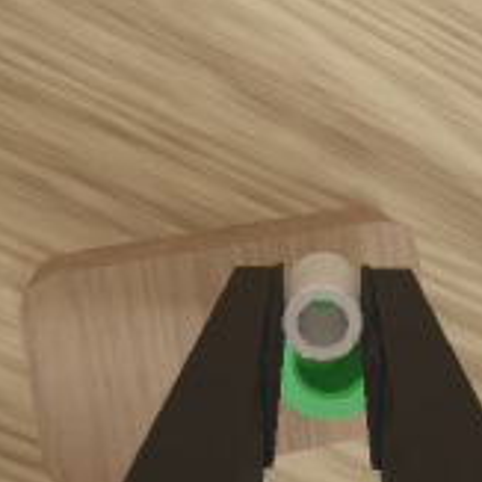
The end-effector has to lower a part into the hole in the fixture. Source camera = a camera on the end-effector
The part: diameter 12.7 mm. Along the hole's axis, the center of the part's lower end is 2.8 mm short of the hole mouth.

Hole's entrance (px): x=333, y=359
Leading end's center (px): x=322, y=287
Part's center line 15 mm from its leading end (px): x=322, y=322
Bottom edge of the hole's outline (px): x=333, y=394
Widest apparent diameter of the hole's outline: 74 px
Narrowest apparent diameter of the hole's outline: 69 px
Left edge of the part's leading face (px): x=286, y=286
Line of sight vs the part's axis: 21 degrees
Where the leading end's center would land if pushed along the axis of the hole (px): x=319, y=283
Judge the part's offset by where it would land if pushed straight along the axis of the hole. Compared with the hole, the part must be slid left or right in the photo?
Right
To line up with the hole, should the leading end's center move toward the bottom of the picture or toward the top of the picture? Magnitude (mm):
Down, 14.0 mm
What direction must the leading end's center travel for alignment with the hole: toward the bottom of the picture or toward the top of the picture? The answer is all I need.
Down
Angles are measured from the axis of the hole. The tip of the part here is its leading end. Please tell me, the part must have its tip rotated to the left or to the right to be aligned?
To the left.
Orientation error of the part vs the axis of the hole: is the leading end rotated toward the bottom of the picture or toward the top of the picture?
Up
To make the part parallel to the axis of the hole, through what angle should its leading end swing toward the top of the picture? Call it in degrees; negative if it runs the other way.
-7
